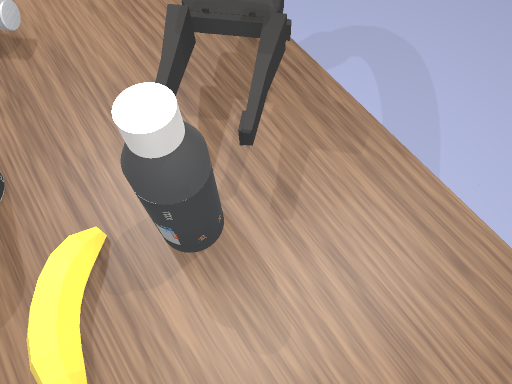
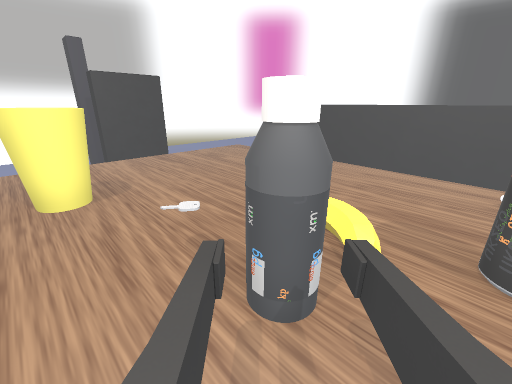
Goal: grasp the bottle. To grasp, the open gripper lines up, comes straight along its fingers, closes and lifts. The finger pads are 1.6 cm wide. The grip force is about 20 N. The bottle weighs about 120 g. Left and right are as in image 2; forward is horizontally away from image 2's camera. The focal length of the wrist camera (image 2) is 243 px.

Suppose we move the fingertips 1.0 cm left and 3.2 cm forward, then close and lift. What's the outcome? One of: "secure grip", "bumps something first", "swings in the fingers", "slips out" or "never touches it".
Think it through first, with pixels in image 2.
Open fingertips: [214, 219] and [304, 219]
Their height above the table: 5.5 cm
Way in: a finger hits the bottle at [313, 217].
Answer: bumps something first

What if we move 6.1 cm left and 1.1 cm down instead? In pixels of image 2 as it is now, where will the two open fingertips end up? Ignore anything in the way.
[84, 276] and [199, 276]

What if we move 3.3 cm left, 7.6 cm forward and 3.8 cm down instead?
[195, 239] and [259, 239]

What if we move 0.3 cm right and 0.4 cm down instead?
[233, 263] and [348, 262]

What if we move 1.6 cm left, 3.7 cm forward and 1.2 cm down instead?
[206, 235] and [291, 235]
